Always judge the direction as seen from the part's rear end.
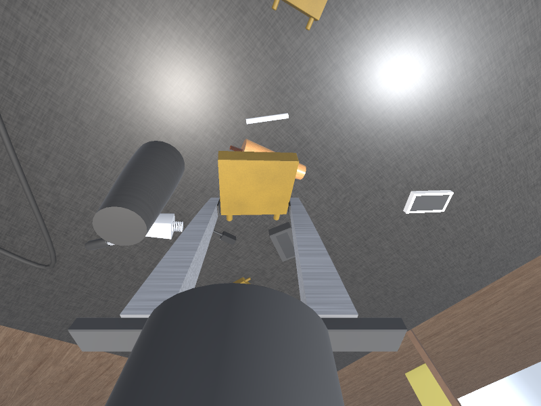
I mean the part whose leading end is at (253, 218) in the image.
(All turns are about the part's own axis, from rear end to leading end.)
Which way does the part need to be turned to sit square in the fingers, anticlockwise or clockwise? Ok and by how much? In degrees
7° clockwise
